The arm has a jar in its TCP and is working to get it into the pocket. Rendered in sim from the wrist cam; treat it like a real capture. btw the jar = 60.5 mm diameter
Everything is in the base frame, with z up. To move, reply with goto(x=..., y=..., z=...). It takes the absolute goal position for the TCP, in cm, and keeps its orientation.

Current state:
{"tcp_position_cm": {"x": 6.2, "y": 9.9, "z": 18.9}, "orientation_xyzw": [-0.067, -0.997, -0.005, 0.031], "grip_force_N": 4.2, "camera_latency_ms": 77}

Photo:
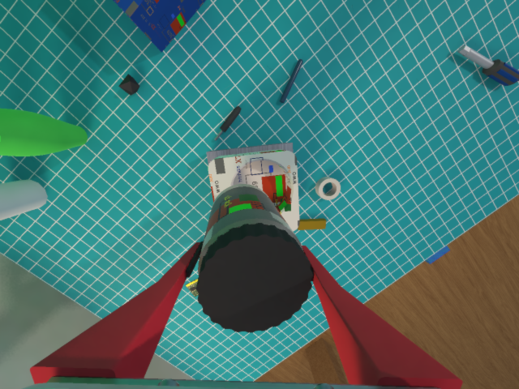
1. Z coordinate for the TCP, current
18.9
